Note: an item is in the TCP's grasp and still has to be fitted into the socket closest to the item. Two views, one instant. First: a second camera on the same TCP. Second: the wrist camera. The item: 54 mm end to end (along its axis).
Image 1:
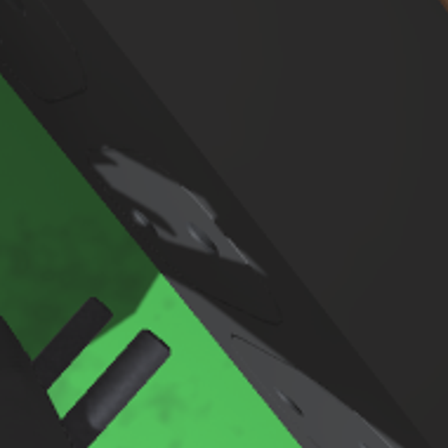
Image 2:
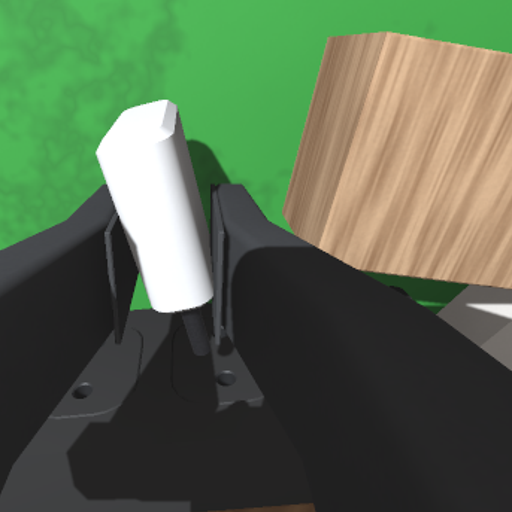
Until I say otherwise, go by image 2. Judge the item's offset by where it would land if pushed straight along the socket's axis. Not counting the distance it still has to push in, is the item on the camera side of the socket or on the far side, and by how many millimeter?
On the camera side, 3 mm.
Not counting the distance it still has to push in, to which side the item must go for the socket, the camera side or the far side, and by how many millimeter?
To the far side, 3 mm.
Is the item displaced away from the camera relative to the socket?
No
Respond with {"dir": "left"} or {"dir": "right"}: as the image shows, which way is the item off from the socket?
{"dir": "left"}
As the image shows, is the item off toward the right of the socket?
No
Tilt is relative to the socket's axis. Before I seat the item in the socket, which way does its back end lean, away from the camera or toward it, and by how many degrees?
Toward the camera, by 3 degrees.
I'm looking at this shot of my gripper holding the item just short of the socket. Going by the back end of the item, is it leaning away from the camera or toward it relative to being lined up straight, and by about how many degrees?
Toward the camera, 3°
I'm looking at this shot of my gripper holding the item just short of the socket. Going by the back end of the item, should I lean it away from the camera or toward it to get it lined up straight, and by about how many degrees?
Away from the camera, 3°
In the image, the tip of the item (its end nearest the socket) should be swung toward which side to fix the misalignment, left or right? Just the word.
left
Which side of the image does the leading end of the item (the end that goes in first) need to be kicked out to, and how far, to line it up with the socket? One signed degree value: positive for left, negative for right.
8°
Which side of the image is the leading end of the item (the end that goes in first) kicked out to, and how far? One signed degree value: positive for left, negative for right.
-8°
